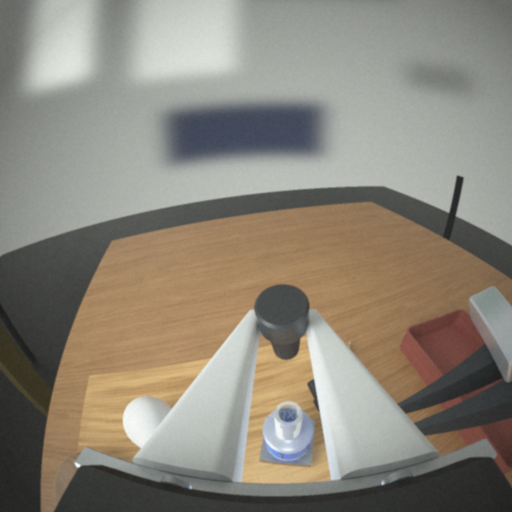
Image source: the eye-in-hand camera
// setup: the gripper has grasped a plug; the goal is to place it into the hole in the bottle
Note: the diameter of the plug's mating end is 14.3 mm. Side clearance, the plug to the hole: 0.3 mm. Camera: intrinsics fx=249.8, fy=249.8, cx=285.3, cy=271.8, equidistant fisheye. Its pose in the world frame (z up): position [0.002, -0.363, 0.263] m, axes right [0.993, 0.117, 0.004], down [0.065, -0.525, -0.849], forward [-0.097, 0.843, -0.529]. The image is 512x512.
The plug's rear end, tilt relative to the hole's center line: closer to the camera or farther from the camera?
Closer
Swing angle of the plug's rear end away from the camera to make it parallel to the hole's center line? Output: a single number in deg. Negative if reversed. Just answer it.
11.0
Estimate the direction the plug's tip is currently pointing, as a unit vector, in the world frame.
[0.02, 0.27, -0.96]
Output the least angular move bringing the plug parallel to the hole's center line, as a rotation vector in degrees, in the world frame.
[-11, 1, 0]
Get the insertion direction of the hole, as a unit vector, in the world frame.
[0.00, 0.07, -1.00]
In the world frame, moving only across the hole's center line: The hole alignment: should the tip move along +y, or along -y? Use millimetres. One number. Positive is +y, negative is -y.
-1.1
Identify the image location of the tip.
(286, 348)
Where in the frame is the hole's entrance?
(288, 413)
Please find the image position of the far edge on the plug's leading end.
(286, 337)
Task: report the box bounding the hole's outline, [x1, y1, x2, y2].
[278, 404, 298, 422]
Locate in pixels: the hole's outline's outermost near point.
(288, 422)
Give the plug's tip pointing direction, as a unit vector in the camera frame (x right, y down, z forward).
[0.05, 0.68, 0.73]
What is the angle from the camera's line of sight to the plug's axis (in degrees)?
25.5
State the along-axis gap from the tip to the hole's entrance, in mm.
81.6
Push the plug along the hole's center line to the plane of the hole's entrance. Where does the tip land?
(286, 411)
